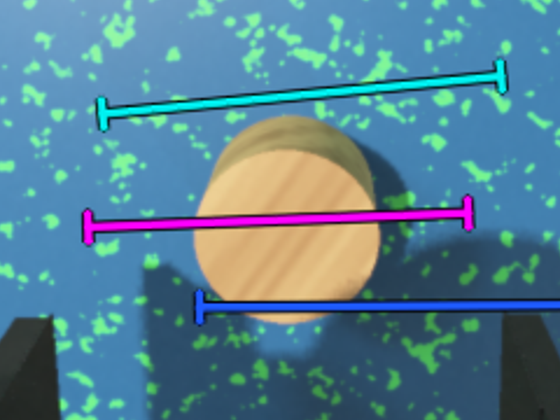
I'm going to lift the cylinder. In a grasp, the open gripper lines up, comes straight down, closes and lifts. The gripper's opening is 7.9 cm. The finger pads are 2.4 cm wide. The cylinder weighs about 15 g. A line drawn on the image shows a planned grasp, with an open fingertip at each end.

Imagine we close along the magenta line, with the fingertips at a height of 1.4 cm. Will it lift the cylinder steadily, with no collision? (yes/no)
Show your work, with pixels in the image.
Open fingertips: (88, 227) and (468, 213)
Way in: clear.
The fingers overlap it by 1.0 cm from their tips.
Width at the pads: 3.5 cm
Once gripped, the pads press on it head-on.
Weight: about 15 g
Center of mass: (289, 214), 0.0 cm horizontally from the middle of where it's gripped
The pads can hold that.
Answer: yes
